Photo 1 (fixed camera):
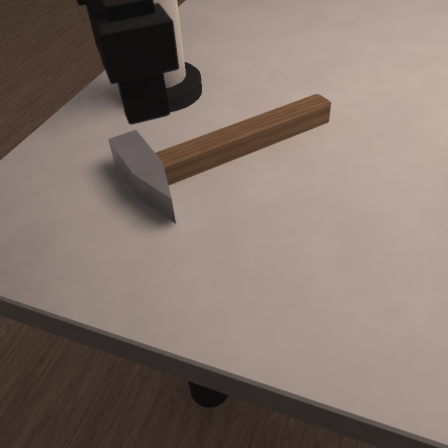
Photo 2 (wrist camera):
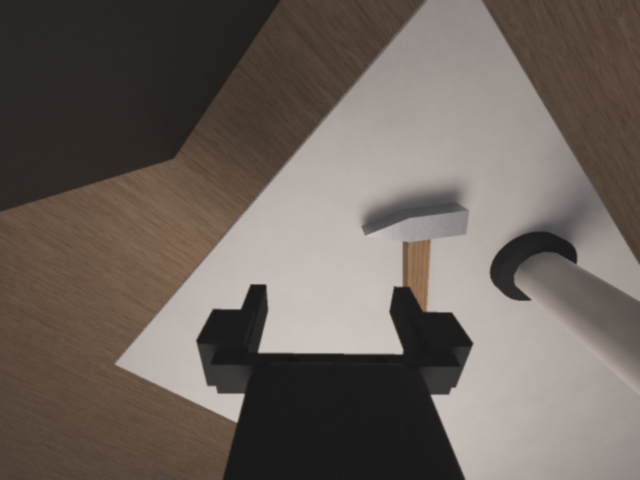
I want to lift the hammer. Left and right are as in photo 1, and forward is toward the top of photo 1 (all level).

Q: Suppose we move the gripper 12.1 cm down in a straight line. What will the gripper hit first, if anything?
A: Nothing
